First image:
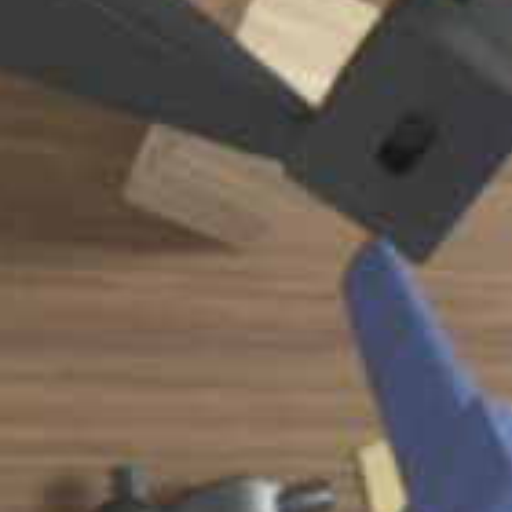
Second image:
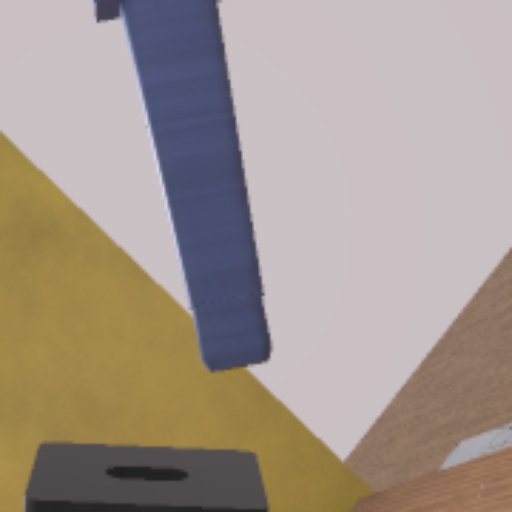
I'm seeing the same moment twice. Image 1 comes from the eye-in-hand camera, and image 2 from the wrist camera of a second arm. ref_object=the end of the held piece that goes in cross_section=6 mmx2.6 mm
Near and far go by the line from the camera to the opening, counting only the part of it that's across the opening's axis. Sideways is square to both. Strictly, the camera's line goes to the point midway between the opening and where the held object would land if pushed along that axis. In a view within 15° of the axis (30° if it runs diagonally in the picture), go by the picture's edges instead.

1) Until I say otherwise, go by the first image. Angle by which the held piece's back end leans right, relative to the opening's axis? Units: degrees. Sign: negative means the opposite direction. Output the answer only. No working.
21
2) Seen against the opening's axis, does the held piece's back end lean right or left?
Right
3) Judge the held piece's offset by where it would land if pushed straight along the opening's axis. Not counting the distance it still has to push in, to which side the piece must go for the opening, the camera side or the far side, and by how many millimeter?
To the camera side, 7.5 mm.
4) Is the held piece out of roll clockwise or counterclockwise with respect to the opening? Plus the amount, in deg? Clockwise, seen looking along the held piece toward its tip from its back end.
2° counterclockwise
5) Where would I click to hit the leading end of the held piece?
(362, 262)
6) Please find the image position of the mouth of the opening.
(407, 142)
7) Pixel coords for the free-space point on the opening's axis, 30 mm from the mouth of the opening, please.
(328, 310)
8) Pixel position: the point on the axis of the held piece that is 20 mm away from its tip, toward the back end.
(416, 386)
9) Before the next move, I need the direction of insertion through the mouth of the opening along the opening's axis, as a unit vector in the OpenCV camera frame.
[0.13, -0.34, 0.93]
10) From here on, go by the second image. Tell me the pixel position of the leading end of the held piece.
(239, 366)
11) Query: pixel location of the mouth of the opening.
(147, 473)
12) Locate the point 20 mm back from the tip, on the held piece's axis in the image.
(194, 136)
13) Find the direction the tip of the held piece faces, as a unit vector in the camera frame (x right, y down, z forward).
[0.18, 0.96, -0.20]
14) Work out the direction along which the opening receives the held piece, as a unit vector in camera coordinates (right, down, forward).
[-0.04, 0.99, 0.13]
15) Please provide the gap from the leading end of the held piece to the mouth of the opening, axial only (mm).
8.7
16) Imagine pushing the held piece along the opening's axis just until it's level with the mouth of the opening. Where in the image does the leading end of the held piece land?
(233, 468)
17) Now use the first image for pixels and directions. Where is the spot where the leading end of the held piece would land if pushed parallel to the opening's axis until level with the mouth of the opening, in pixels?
(383, 217)
